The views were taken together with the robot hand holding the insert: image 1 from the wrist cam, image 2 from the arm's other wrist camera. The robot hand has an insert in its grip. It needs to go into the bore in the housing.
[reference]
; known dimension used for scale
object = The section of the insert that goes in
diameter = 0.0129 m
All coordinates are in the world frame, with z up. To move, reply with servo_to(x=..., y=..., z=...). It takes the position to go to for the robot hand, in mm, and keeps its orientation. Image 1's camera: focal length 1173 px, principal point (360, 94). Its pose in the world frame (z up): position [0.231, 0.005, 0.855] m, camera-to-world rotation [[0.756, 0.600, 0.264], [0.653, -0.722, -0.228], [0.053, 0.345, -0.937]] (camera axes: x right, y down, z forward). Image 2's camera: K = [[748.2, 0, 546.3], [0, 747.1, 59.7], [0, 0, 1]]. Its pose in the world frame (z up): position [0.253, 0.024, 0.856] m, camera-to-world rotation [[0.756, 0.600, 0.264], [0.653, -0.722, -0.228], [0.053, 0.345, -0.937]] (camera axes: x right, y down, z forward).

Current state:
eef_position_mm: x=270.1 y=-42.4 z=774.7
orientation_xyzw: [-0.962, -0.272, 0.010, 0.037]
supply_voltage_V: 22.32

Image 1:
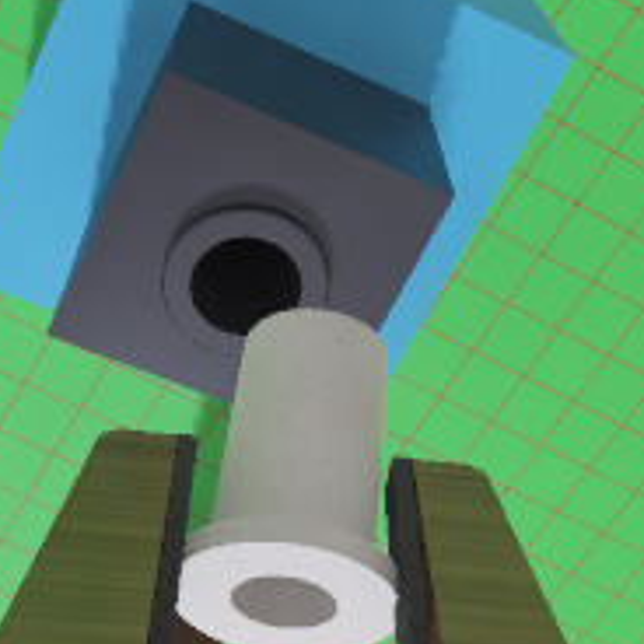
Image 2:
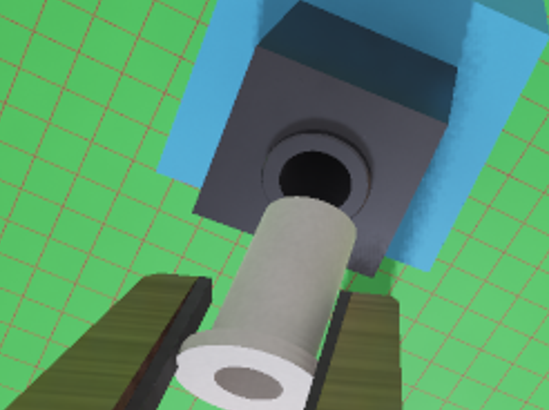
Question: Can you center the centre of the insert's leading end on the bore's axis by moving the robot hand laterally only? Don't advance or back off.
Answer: servo_to(x=271.2, y=-55.7, z=774.7)
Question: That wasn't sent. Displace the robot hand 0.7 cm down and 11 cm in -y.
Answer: servo_to(x=270.1, y=-152.4, z=767.7)
